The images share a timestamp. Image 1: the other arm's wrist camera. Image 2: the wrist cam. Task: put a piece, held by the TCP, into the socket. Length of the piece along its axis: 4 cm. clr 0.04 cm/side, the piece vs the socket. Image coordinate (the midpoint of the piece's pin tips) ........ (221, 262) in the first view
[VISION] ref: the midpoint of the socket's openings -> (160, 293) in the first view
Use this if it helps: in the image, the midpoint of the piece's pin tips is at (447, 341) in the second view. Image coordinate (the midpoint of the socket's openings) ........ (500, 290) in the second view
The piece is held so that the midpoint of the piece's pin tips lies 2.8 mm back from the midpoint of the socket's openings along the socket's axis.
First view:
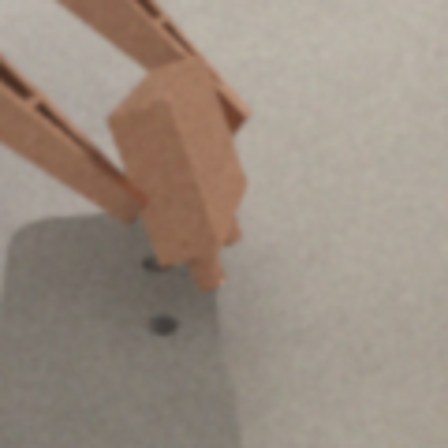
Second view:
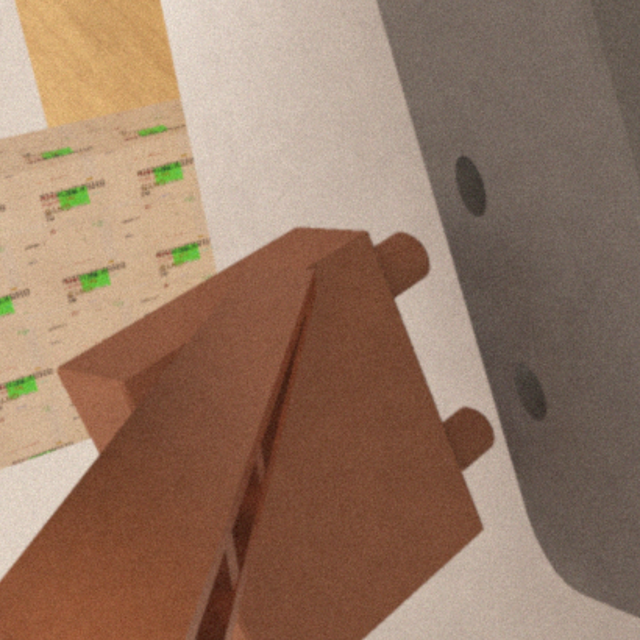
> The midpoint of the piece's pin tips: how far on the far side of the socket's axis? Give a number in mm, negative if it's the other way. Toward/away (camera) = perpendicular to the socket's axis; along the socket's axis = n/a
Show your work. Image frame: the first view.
The first view: leading end at (221, 262), socket at (160, 293)
The second view: leading end at (447, 341), socket at (500, 290)
Let g be the gap along the axis, d the offset away from the first view's camera, and s the offset to the right in the first view
s ≈ 13.1 mm
In the first view it looks 5.2 mm out along the axis: 0.85 g + 0.53 d - 0.02 s = 5.2
In the second view it looks 3.8 mm across the axis (down is positive): 0.99 d - 0.15 s = 3.8
Solving: g = 2.8 mm, d = 5.8 mm
Answer: 5.8
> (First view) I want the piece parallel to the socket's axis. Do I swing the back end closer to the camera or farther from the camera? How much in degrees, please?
12° closer
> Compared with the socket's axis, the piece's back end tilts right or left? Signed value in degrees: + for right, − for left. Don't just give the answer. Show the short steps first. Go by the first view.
Leading end at (221, 262)
30 mm back along its center line: (173, 129)
If it were straight, that would be at (213, 131)
The difference has a component of 39.4 px left
At about 5.03 px/mm, that's 39.4 / 5.03 = 7.8 mm
Its back end leans asin(7.8 / 30) = 15° that way, so its leading end points right
Answer: -15
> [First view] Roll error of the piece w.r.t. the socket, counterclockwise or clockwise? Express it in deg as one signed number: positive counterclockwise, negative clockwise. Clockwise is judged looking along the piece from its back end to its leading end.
-11
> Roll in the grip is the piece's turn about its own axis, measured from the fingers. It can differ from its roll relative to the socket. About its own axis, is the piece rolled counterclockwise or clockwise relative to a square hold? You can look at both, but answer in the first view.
counterclockwise
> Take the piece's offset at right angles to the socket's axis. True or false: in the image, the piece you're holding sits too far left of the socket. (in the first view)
False
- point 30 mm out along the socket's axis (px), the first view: (148, 161)
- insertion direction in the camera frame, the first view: [0.08, 0.88, 0.47]
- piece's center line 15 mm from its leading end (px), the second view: (356, 409)
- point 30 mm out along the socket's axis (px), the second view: (240, 380)
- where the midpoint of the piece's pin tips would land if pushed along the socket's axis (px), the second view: (467, 334)
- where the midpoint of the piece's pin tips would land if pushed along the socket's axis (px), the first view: (222, 274)
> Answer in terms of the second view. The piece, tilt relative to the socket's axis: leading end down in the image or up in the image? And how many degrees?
14° up
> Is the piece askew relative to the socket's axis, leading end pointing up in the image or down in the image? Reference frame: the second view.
up
